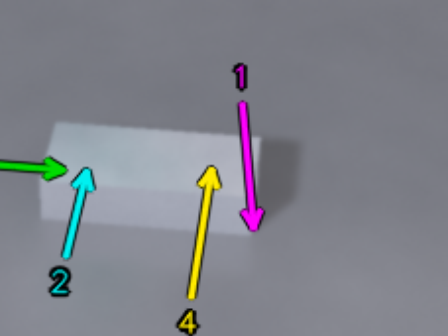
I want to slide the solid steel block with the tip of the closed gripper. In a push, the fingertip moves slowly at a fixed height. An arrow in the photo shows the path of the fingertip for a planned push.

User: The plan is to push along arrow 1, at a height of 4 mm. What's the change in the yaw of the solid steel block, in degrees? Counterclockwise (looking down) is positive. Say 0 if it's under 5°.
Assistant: -63
